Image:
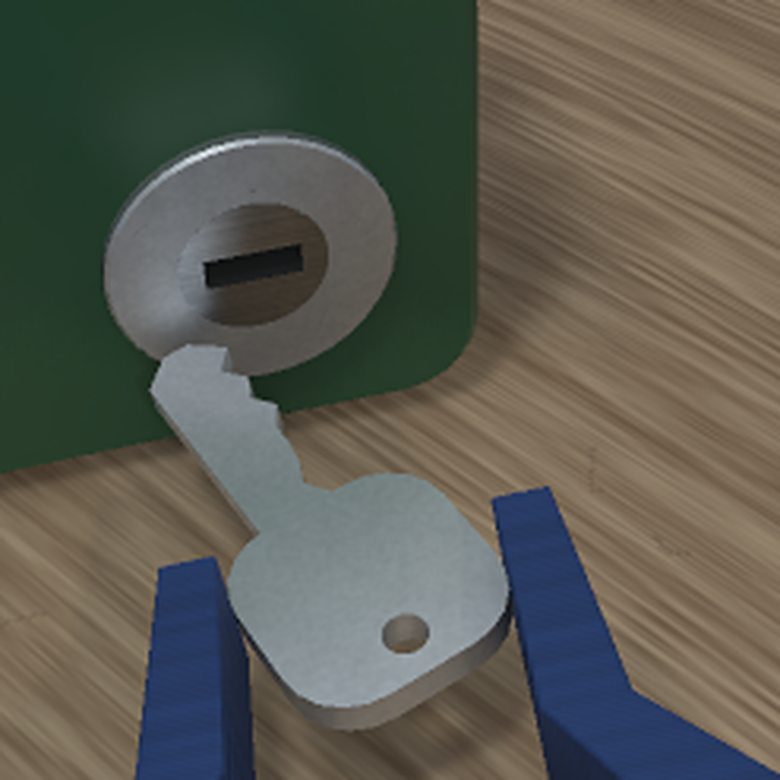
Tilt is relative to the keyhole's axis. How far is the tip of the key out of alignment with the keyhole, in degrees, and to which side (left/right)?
16 degrees, left
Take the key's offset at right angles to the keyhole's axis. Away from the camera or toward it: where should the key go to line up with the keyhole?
Toward it
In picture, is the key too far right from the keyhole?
No
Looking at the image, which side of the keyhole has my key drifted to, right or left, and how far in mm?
Left, 9.7 mm
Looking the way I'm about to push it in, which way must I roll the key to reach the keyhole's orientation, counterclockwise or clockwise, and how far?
Clockwise, 8°.
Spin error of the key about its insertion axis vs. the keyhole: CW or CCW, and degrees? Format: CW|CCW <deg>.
CCW 8
